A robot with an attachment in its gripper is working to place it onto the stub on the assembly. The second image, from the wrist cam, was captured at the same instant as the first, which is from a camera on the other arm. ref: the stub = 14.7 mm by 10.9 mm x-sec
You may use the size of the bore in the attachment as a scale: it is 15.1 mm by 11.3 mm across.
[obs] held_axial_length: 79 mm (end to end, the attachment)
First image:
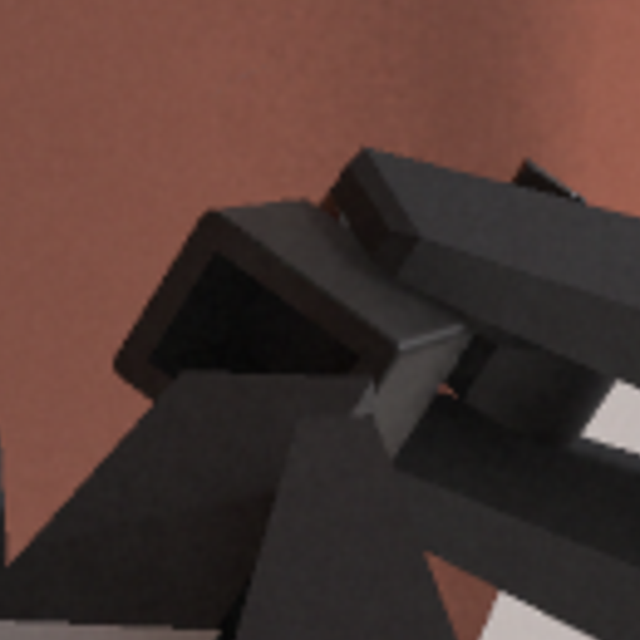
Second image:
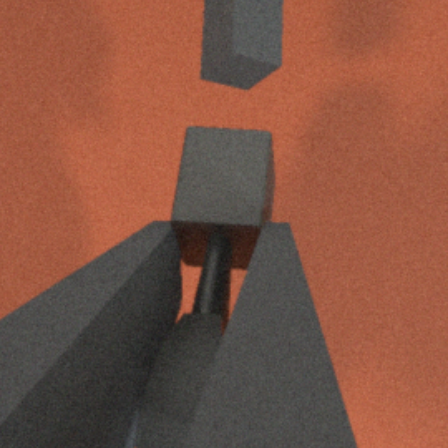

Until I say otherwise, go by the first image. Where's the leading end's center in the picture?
(252, 358)
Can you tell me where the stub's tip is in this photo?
(279, 443)
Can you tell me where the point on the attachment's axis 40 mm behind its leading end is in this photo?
(410, 314)
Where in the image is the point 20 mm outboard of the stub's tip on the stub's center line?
(332, 368)
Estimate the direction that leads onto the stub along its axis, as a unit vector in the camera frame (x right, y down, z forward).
[-0.14, 0.24, -0.96]
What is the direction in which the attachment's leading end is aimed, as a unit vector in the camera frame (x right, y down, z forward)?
[-0.30, 0.07, -0.95]
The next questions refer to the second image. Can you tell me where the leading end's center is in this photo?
(233, 155)
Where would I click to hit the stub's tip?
(239, 72)
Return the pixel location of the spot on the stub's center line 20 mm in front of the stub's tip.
(236, 167)
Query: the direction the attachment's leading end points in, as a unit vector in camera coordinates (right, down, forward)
[0.06, -0.88, 0.48]
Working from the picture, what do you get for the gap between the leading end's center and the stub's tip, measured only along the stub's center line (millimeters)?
15.5 mm
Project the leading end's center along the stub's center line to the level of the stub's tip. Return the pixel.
(236, 84)
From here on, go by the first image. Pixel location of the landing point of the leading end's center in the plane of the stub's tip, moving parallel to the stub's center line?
(205, 416)
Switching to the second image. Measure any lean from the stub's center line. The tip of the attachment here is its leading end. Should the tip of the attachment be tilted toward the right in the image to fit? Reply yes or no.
no
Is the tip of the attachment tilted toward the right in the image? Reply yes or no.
yes
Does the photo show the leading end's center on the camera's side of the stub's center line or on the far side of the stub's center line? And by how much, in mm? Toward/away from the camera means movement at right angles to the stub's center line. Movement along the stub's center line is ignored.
Far side, 5.9 mm
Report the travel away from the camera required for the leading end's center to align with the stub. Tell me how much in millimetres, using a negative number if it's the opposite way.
-5.9
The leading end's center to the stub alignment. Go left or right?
Right
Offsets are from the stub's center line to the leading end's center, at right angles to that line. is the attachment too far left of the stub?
yes
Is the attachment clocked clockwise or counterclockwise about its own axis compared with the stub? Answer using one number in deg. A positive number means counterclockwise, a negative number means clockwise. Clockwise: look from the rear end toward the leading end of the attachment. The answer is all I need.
32
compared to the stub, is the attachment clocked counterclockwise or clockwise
counterclockwise
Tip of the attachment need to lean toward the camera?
Yes
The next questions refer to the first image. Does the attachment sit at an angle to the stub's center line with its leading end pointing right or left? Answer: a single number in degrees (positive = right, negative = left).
-9
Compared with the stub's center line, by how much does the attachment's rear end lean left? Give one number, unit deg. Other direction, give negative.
-9
